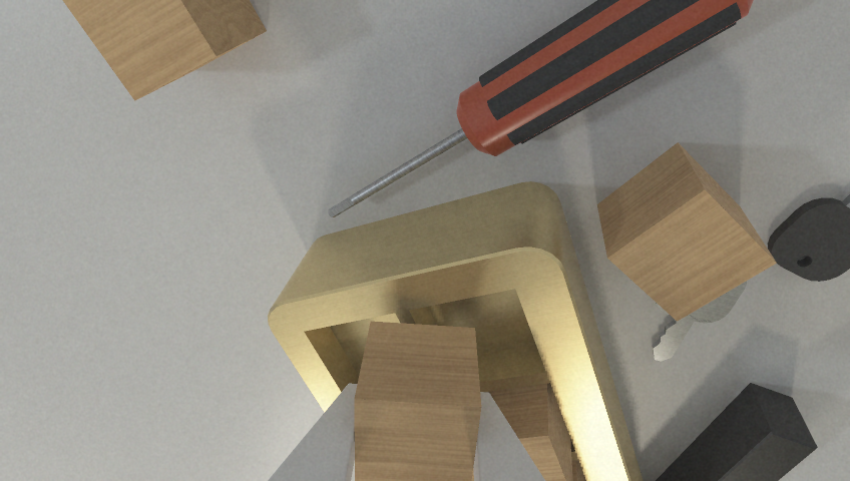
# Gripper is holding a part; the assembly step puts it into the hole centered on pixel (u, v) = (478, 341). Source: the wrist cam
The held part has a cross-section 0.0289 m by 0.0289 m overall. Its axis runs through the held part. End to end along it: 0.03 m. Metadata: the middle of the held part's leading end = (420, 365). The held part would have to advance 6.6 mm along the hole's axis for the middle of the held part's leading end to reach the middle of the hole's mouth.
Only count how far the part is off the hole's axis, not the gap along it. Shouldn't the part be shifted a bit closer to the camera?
Yes
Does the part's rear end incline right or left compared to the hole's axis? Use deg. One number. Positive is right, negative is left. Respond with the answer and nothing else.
+7
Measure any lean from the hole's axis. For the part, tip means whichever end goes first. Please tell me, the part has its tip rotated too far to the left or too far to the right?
Too far to the left.
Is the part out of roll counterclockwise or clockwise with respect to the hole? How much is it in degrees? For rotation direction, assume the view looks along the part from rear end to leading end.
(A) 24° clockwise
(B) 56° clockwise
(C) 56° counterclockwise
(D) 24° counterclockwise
A
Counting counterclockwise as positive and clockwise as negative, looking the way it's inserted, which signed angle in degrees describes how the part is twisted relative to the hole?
-24°
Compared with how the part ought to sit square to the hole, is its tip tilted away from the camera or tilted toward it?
Away from the camera
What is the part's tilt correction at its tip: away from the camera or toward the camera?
The tip needs 6° toward the camera.
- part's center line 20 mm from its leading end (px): (416, 417)
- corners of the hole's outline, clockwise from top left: (408, 310), (515, 288), (546, 372), (446, 386)
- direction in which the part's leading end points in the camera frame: [0.03, -0.45, 0.89]
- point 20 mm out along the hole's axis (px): (471, 394)
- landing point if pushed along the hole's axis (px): (424, 349)
